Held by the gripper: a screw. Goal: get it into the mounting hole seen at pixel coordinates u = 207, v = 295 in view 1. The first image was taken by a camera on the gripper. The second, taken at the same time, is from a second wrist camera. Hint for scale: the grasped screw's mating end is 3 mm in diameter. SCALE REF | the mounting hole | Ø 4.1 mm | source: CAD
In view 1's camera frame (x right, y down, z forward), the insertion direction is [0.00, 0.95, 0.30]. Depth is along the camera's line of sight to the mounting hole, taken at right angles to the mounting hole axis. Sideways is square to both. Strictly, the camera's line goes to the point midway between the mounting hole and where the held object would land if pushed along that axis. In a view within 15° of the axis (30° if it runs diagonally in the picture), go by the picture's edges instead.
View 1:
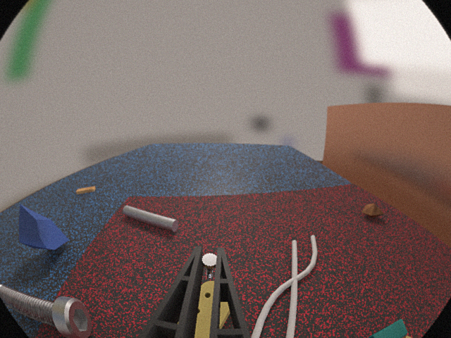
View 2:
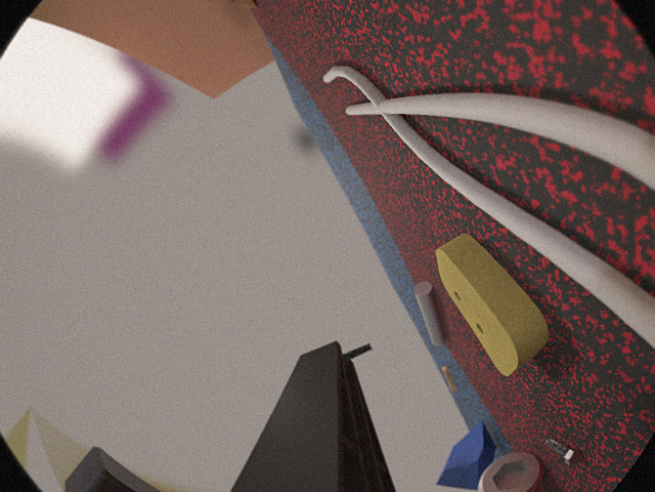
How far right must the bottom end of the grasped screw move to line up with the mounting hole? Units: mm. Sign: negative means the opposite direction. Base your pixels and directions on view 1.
-3

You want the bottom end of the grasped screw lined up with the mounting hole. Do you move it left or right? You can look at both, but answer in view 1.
left

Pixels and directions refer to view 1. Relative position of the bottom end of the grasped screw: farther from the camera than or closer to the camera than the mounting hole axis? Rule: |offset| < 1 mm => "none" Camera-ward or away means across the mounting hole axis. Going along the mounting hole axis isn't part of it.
closer

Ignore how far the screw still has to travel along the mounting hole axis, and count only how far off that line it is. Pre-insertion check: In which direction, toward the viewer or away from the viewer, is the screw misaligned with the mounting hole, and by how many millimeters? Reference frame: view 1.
Toward the viewer, 7 mm

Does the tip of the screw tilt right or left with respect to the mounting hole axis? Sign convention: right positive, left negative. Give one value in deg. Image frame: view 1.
-3.7

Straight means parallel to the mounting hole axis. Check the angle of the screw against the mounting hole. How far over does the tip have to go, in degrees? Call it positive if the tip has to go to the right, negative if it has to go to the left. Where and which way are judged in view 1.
+3.7°
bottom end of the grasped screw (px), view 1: (209, 276)
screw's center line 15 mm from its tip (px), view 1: (210, 261)
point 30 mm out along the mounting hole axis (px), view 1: (203, 271)
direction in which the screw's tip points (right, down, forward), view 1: [-0.09, 0.92, 0.38]
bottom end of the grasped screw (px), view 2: (371, 346)
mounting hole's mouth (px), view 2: (457, 297)
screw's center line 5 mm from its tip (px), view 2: (356, 352)
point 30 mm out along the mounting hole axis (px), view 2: (381, 338)
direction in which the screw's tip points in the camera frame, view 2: [0.91, -0.42, -0.02]
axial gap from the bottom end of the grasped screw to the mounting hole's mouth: 33 mm
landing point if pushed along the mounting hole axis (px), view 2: (463, 296)
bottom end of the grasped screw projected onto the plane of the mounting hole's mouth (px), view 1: (212, 302)
